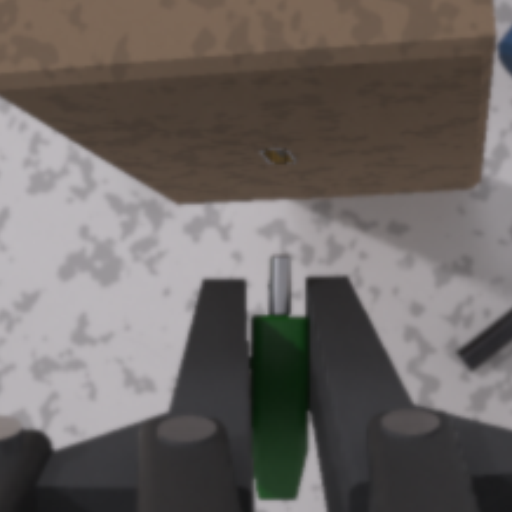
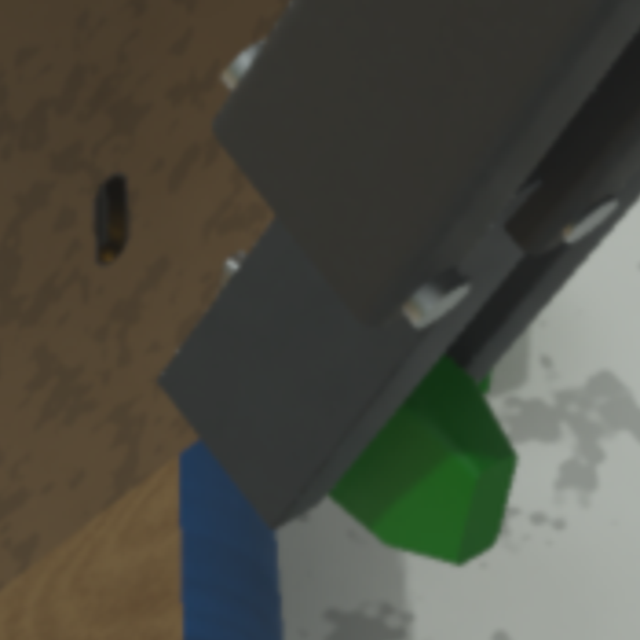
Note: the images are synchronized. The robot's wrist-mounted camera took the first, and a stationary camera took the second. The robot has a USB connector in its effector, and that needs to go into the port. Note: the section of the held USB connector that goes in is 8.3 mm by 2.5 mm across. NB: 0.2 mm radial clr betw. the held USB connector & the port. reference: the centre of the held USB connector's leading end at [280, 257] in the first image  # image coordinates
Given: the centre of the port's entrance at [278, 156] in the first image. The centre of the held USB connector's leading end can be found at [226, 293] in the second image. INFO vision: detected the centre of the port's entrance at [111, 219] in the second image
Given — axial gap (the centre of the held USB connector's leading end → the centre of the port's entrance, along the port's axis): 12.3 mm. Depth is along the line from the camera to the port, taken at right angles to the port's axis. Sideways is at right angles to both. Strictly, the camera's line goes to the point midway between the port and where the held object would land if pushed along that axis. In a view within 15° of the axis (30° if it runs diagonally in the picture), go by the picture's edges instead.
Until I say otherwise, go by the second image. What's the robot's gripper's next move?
Swing the USB connector's tail end 3° up in the image, pivoting on its tip. Turn it 11° counterclockwise, as seen from its tail end. Move the USB connector 0.6 mm down in the image and 0.9 mm farther from the camera. Then slide it straight in.
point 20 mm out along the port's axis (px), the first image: [282, 322]
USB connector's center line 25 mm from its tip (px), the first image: [276, 467]
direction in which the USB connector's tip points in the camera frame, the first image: [0.02, -0.98, 0.20]
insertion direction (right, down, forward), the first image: [-0.03, -0.97, 0.24]
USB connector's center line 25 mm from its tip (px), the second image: [457, 485]
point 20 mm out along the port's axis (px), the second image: [299, 356]
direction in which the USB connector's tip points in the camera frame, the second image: [-0.71, -0.52, 0.47]
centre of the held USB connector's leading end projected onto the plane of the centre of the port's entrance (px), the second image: [111, 209]
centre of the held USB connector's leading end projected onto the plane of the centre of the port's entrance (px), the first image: [277, 155]
